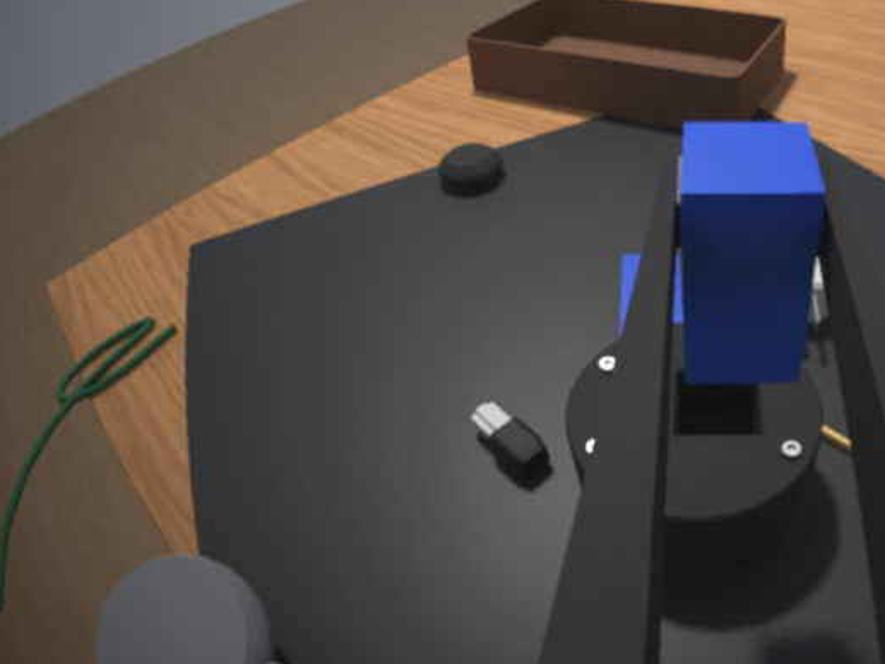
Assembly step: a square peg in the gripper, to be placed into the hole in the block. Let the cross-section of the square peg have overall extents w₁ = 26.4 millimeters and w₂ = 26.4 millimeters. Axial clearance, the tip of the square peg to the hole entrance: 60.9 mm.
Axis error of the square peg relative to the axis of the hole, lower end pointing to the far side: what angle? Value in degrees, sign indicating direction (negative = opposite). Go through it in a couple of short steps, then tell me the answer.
If it were straight, the square peg would be seen about 43° from end-on
It's seen about 42° from end-on
Its top leans 43 - 42 = 1° to the near side, so its lower end points to the far side
Answer: +1
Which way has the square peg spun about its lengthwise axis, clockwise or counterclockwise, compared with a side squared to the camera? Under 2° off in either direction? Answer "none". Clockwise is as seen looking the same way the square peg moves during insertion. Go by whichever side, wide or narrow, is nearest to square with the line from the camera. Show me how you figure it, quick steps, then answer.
Across its lower end, its midline runs from (686, 342) to (793, 341)
Square to the camera, that would run from (686, 339) to (793, 344)
So it's rolled about 5° counterclockwise
Answer: counterclockwise
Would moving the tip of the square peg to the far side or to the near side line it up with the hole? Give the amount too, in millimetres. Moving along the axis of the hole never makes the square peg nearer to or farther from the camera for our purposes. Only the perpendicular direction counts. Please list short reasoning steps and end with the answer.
Lower end at (740, 342), hole at (717, 400)
Gap along the axis ≈ 60.9 mm
Pushed straight in, it lands at (732, 471)
Its miss has a component of 69.9 px to the near side
Scale that way ≈ 2.42 px/mm
Offset = 69.9 / 2.42 = 28.9 mm
Answer: far side, 28.9 mm
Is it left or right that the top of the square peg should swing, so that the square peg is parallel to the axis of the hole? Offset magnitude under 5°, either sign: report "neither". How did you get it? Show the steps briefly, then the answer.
Lower end at (740, 342)
50 mm back along its center line: (748, 174)
If it were straight, that would be at (748, 171)
The difference has a component of 0.0 px left
At about 4.94 px/mm, that's 0.0 / 4.94 = 0.0 mm
Its top leans asin(0.0 / 50) = 0° that way
Answer: neither
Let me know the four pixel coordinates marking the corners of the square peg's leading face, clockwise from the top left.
(687, 305), (788, 304), (798, 382), (685, 383)
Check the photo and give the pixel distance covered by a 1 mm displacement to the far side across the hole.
2.2
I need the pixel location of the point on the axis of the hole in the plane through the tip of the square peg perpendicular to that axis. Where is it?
(721, 267)
